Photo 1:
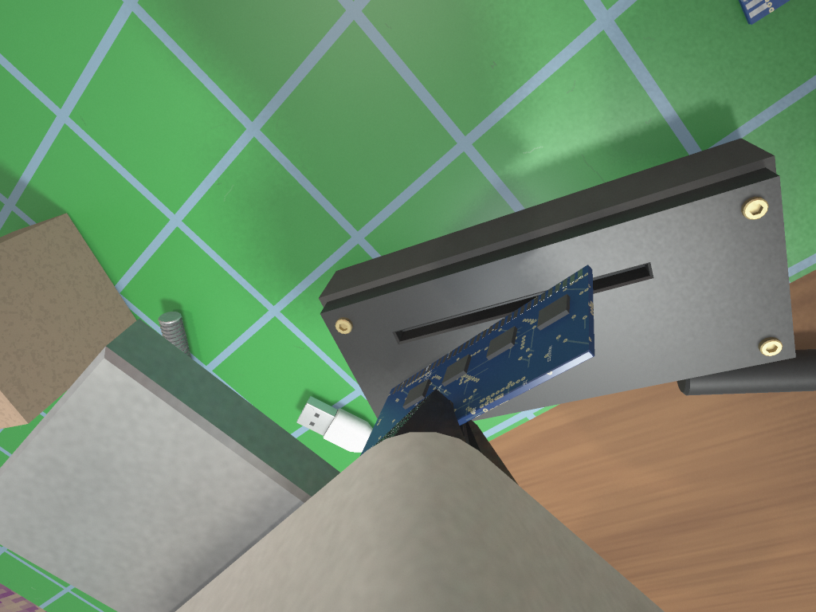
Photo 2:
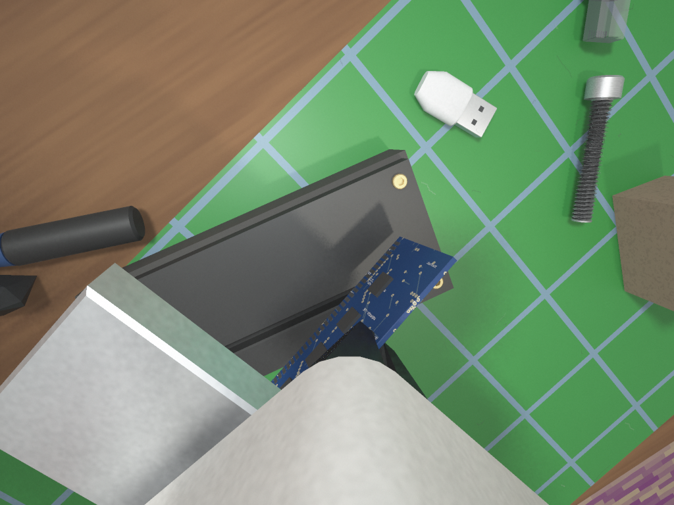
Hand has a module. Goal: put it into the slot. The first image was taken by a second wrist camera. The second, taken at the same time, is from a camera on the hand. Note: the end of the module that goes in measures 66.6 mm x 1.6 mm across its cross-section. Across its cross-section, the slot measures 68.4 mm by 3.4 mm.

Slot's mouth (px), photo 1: [513, 307]
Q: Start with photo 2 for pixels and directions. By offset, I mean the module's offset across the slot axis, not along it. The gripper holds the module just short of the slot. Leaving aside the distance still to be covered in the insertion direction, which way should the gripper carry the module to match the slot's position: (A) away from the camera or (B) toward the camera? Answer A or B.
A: A
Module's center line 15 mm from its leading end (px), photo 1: [467, 373]
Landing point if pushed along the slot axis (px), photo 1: [479, 318]
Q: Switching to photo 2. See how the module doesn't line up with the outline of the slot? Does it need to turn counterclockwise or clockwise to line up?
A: clockwise
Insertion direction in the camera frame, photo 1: [0.16, -0.50, 0.85]
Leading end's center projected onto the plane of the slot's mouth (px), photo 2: [328, 303]
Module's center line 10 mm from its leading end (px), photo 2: [342, 325]
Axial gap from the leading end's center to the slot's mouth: 0.97 cm
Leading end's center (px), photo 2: [333, 314]
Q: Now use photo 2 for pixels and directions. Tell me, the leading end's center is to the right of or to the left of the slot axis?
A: Right
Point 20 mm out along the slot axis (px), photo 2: [310, 342]
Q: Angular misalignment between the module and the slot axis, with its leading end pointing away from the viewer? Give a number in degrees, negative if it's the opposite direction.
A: 0.7
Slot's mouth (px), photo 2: [304, 316]
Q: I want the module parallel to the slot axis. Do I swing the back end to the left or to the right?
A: Left
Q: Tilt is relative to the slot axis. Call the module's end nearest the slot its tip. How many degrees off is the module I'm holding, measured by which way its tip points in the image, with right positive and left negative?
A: -7.4°
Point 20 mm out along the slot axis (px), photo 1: [514, 349]
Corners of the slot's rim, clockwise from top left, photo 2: [210, 354], [392, 271], [395, 279], [214, 362]
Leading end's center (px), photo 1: [478, 337]
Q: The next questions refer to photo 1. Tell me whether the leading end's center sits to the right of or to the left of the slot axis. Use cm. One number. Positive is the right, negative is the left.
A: -0.88
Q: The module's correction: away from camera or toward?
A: Toward the camera.
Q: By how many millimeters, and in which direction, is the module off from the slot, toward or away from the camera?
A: 3.7 mm away from the camera
